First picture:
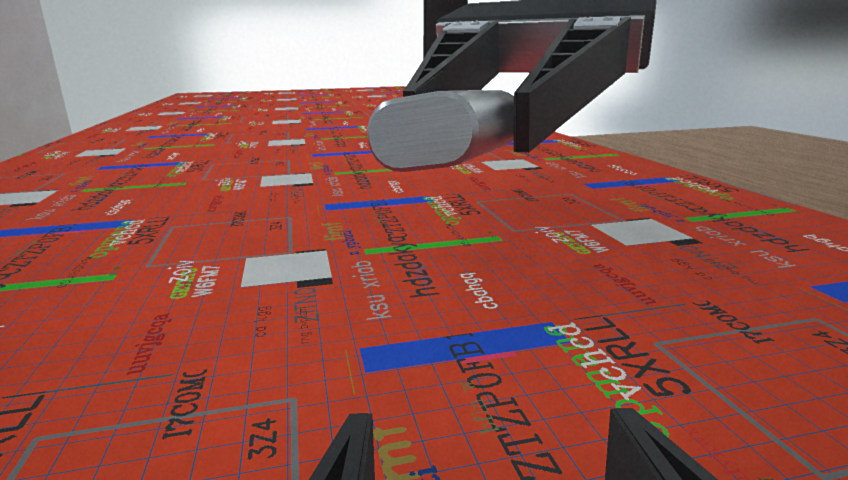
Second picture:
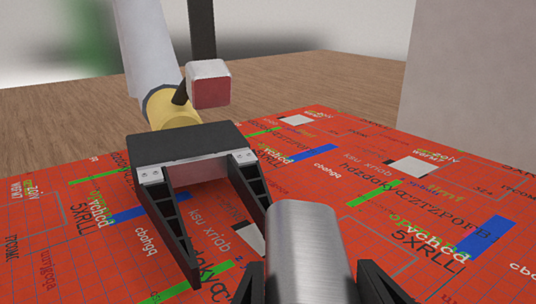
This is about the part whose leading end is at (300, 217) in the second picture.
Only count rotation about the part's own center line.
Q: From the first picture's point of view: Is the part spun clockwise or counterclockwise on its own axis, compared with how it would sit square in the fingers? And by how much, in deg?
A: 9.4° counterclockwise
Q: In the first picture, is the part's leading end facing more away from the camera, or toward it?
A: Toward
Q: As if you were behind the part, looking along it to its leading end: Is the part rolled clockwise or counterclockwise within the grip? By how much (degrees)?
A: 9.4° clockwise
